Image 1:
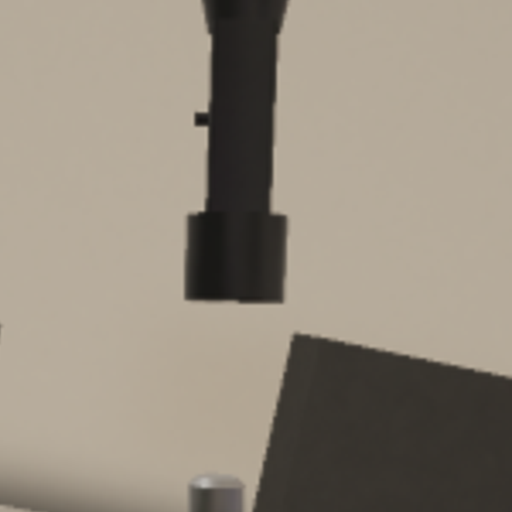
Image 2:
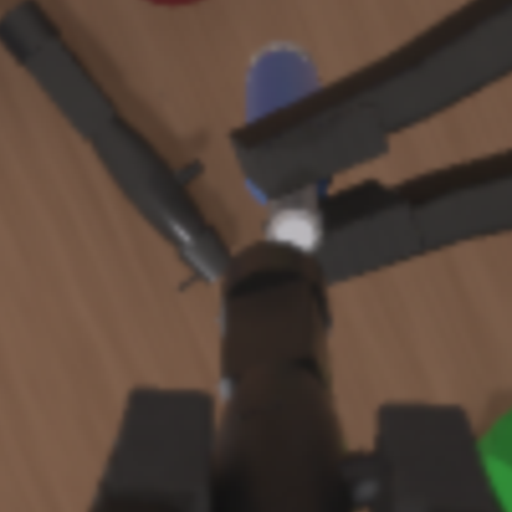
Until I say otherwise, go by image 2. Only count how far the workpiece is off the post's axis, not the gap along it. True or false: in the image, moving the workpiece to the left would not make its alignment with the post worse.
False
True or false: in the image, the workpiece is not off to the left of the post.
False
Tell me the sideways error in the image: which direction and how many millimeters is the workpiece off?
Left, 3.1 mm
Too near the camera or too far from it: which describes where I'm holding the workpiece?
Too near the camera.
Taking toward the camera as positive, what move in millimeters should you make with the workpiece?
-0.7 mm
